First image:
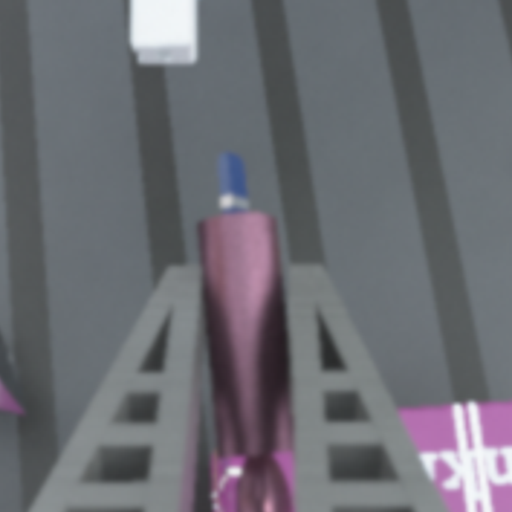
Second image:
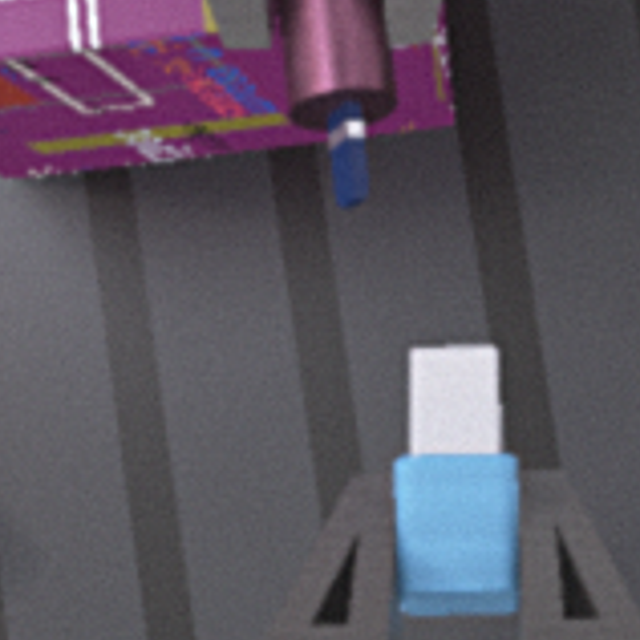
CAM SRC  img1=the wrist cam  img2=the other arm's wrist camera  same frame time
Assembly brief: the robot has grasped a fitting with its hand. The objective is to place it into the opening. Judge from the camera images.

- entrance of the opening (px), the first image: [164, 54]
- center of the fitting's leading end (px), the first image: [230, 155]
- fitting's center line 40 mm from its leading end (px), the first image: [258, 444]
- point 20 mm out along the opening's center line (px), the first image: [163, 189]
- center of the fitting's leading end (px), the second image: [353, 204]
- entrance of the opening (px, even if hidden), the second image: [455, 362]
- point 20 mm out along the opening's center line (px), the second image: [451, 176]
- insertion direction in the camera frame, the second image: [0.02, 0.96, -0.27]
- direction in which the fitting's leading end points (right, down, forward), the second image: [0.12, 0.98, -0.16]
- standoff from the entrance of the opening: 15.7 mm
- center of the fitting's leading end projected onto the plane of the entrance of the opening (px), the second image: [353, 354]
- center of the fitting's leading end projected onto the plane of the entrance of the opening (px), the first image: [229, 47]

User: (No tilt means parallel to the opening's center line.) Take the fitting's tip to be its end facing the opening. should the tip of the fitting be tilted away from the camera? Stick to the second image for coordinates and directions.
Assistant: no

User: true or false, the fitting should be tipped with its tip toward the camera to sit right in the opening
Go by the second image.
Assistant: true

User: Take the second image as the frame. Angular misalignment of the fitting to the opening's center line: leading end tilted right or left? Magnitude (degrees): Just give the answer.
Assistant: right, 6 degrees

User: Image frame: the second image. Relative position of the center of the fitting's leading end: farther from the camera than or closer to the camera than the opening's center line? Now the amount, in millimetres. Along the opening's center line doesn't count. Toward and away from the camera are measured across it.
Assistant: closer, 3.0 mm

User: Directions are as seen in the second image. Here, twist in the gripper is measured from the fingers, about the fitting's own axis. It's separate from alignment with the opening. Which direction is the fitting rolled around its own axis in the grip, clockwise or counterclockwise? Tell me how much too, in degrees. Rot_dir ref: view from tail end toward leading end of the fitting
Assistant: Hard to tell from this view: somewhere between 3 degrees clockwise and 41 degrees counterclockwise. A closer look or another angle would help.

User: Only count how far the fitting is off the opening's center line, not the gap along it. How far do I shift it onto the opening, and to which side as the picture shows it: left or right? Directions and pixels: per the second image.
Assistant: 10.0 mm to the right

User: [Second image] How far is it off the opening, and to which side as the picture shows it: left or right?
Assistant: 10.0 mm to the left

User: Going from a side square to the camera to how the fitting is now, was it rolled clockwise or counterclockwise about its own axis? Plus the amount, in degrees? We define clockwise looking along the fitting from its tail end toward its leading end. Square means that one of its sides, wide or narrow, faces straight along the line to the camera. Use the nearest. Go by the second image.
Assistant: Hard to tell from this view: somewhere between 11 degrees clockwise and 32 degrees counterclockwise. A closer look or another angle would help.

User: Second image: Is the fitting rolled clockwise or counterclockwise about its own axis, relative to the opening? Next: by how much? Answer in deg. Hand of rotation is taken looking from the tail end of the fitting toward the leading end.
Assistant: Hard to tell from this view: somewhere between 3 degrees counterclockwise and 47 degrees counterclockwise. A closer look or another angle would help.

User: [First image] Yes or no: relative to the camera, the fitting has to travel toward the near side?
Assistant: No

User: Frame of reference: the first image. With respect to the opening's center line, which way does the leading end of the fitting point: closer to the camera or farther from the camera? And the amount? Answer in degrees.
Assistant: farther, 7 degrees

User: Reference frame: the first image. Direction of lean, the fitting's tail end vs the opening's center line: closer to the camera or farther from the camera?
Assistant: closer
